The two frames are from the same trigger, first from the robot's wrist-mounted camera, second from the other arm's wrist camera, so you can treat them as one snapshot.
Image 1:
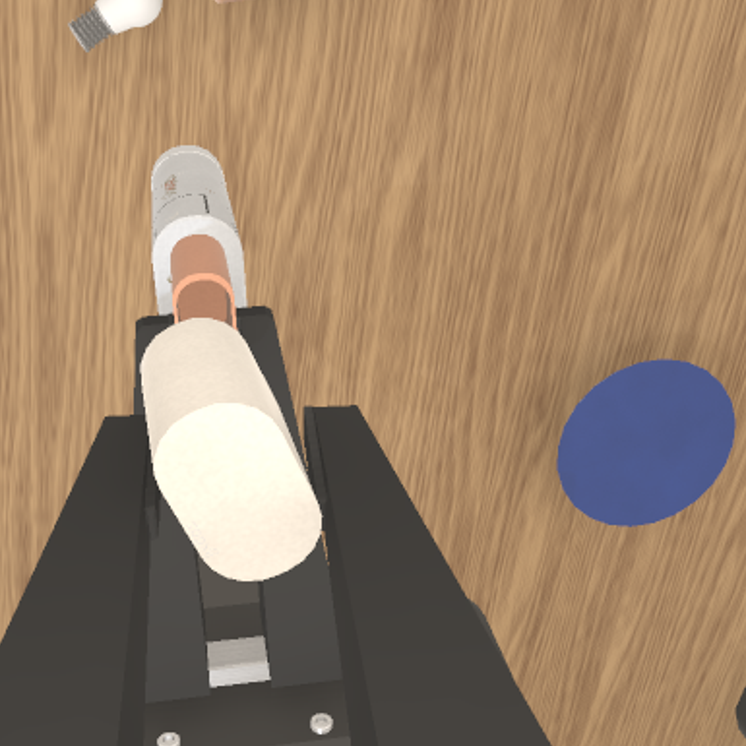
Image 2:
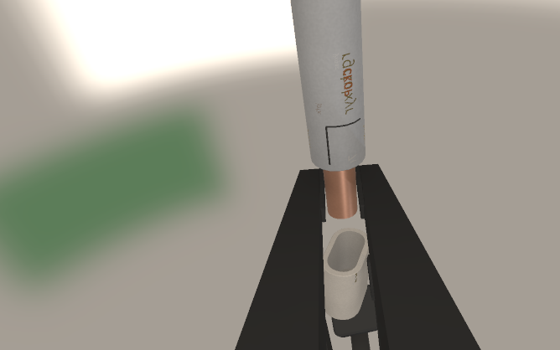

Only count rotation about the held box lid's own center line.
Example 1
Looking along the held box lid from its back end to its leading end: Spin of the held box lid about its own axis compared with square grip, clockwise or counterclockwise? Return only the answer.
counterclockwise
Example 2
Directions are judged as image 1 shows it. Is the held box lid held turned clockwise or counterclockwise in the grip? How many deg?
22.9° counterclockwise
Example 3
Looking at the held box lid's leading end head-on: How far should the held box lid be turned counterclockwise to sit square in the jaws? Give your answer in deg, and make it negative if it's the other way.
22.9
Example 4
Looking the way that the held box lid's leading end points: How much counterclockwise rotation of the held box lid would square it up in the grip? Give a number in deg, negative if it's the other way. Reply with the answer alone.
-22.9
